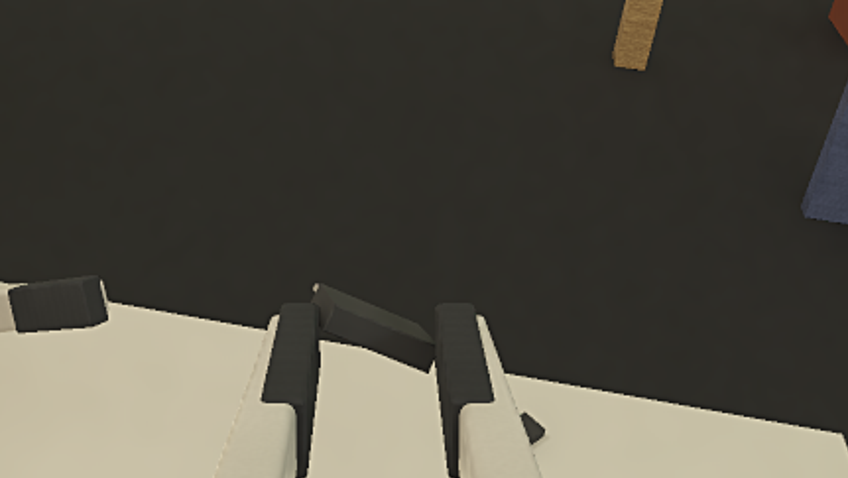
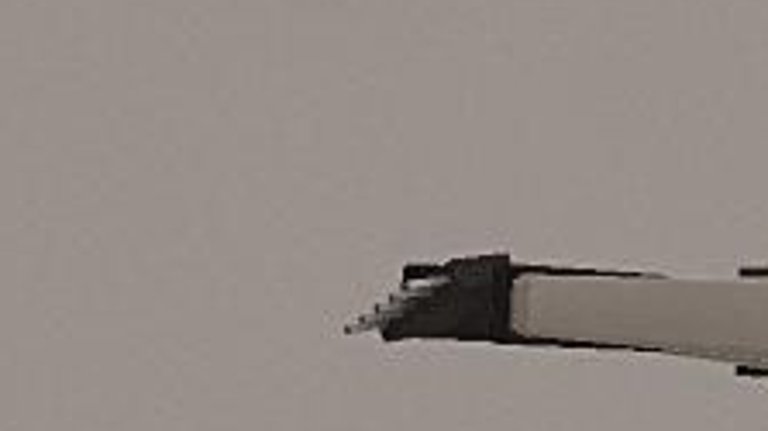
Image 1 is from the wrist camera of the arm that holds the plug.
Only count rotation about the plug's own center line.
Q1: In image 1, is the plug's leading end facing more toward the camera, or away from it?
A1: Away
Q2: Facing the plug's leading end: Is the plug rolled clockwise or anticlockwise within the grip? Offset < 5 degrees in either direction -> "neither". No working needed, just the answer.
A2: Anticlockwise
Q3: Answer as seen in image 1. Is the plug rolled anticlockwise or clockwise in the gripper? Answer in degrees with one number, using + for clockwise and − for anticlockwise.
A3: 26
